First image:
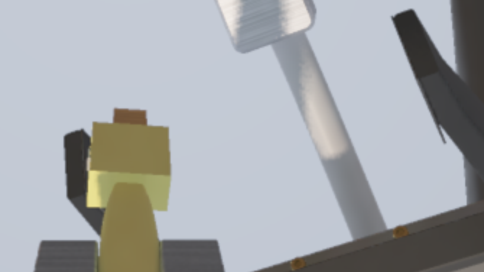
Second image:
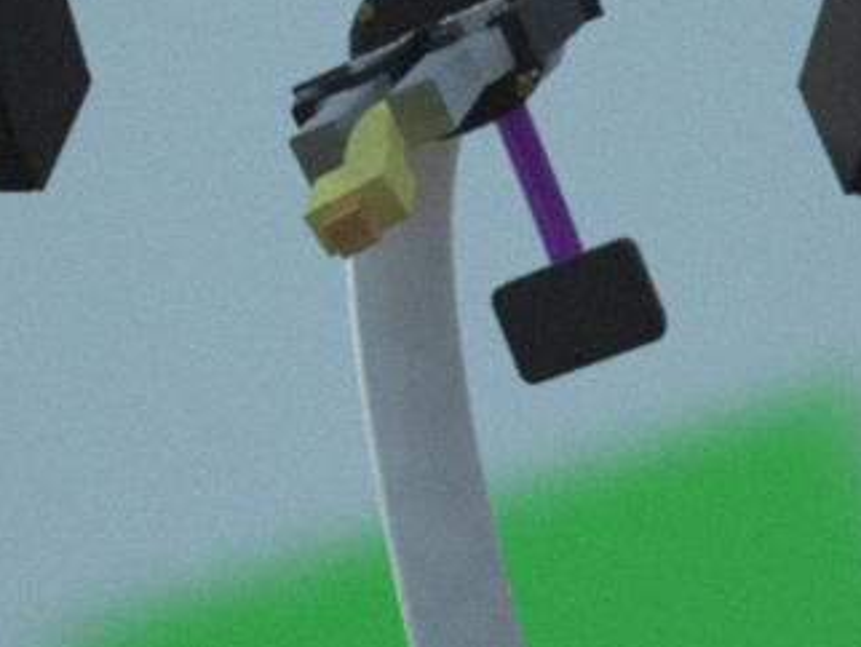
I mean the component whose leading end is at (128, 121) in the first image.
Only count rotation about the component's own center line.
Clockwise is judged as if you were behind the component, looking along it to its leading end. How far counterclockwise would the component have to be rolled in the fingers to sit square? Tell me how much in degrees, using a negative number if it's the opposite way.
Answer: +5
